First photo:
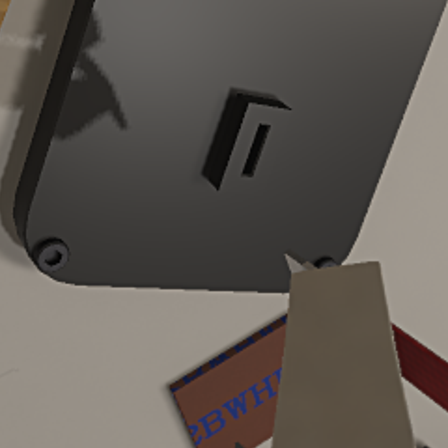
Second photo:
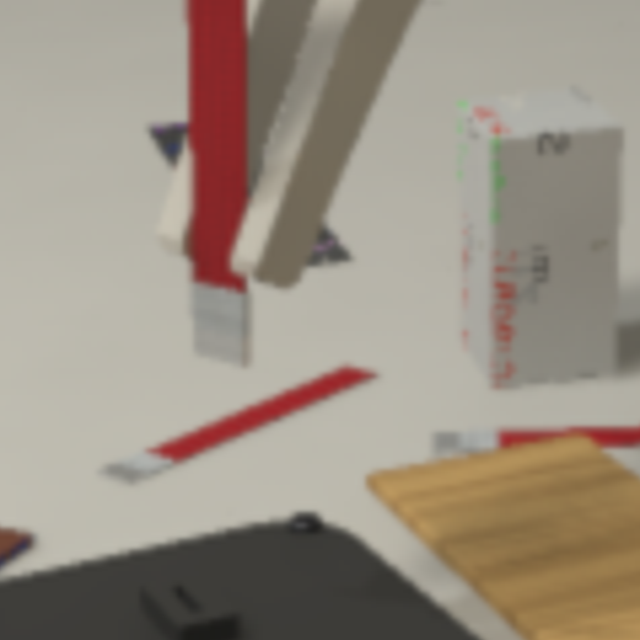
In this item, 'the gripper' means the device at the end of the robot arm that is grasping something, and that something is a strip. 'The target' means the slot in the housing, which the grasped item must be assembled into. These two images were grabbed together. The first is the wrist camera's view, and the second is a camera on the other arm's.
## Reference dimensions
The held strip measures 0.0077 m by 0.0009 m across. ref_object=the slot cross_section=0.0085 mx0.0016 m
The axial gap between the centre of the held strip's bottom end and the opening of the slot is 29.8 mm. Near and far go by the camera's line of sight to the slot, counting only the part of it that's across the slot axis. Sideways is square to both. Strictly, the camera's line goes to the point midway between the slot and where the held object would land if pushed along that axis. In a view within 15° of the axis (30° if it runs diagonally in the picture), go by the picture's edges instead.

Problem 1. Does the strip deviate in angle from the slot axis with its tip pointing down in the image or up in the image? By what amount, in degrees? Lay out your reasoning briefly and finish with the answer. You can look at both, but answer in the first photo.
Tip at (295, 275)
20 mm back along its center line: (394, 348)
If it were straight, that would be at (385, 372)
The difference has a component of 23.5 px up in the image
At about 9.37 px/mm, that's 23.5 / 9.37 = 2.5 mm
Its back end leans asin(2.5 / 20) = 7° that way, so its tip points down in the image
Final answer: 7° down
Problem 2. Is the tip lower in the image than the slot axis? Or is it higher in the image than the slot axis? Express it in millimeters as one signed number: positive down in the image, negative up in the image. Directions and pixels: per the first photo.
8.3
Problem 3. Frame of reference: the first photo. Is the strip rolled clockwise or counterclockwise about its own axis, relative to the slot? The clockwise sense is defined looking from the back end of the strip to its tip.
counterclockwise
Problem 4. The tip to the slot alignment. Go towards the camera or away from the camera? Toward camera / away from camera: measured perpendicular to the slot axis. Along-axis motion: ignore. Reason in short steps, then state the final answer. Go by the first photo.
The first photo: tip at (295, 275), slot at (255, 150)
The second photo: tip at (220, 359), slot at (188, 598)
Let g be the gap along the axis, d the offset away from the first photo's camera, and s the offset downward in the first photo
s ≈ 8.3 mm
In the first photo it looks 14.3 mm out along the axis: 0.61 g + 0.79 d - 0.04 s = 14.3
In the second photo it looks 30.0 mm out along the axis: 0.9 g + 0.09 d + 0.42 s = 30.0
Solving: g = 29.9 mm, d = -4.6 mm
Final answer: away
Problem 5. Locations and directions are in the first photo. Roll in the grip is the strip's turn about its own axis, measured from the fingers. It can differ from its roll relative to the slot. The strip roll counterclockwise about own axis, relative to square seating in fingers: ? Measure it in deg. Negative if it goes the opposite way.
8
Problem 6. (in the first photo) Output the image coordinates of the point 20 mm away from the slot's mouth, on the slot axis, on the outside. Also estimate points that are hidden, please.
(320, 210)
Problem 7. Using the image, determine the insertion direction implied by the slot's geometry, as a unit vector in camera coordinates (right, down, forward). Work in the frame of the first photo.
[-0.49, -0.32, 0.81]
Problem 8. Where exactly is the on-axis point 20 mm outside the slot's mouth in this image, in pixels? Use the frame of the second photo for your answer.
(177, 456)
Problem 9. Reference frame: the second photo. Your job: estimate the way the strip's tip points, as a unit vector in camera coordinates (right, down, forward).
[0.07, 0.79, 0.61]
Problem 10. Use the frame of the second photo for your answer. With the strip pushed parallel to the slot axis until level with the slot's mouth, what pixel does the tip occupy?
(233, 571)
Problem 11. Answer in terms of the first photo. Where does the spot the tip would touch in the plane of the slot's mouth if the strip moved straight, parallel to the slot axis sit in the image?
(200, 172)
